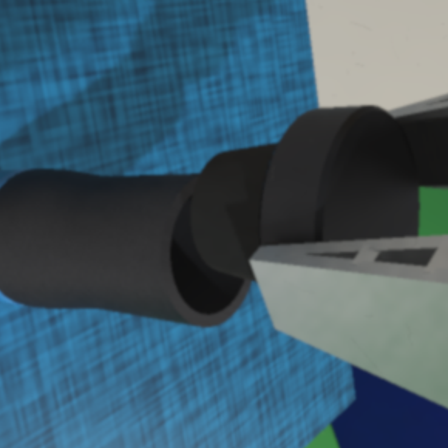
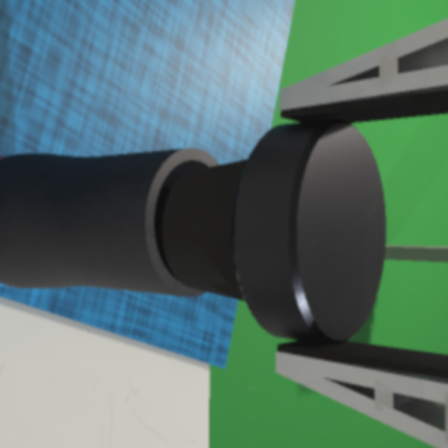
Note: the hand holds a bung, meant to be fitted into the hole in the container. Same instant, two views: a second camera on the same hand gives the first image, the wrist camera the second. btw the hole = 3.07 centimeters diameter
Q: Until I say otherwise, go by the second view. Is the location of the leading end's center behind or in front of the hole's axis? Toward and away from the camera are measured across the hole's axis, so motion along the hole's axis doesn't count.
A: In front
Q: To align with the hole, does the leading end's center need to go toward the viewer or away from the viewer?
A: Away
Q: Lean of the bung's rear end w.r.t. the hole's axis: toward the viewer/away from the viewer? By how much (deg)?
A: Away, 3 degrees
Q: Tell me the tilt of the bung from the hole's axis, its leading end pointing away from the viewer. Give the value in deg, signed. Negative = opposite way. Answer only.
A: -3
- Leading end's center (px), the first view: (228, 211)
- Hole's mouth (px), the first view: (212, 249)
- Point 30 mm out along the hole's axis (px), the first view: (328, 258)
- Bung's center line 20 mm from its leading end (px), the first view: (311, 216)
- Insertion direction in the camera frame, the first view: [-0.69, -0.01, 0.72]
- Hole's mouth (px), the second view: (194, 222)
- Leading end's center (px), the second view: (198, 229)
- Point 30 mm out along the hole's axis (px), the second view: (308, 223)
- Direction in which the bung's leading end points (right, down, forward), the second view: [-0.72, -0.01, 0.69]
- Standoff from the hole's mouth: 10.3 mm
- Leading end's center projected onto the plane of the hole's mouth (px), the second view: (162, 228)
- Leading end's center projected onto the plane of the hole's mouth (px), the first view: (191, 210)
